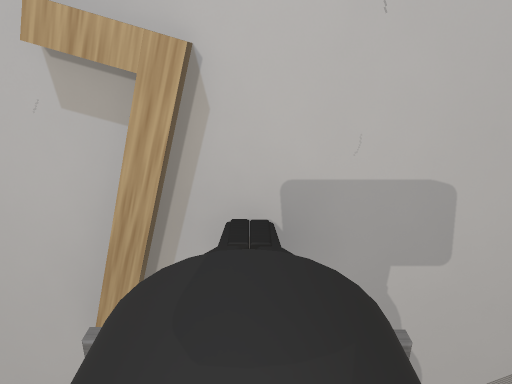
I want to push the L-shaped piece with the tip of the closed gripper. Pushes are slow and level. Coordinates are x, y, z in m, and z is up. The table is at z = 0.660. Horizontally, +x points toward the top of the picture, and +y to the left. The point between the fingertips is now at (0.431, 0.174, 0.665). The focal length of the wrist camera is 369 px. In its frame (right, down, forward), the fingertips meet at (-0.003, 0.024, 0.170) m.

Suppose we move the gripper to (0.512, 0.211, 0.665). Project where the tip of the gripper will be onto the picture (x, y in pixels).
(151, 57)

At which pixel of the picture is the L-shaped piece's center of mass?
(127, 181)

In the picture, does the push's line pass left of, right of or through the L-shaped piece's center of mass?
Right of it

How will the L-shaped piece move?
It slides, and turns counterclockwise by about 15° (seen from above).

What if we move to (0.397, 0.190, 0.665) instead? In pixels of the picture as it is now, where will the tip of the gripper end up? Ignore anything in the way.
(217, 306)

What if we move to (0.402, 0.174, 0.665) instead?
(249, 298)
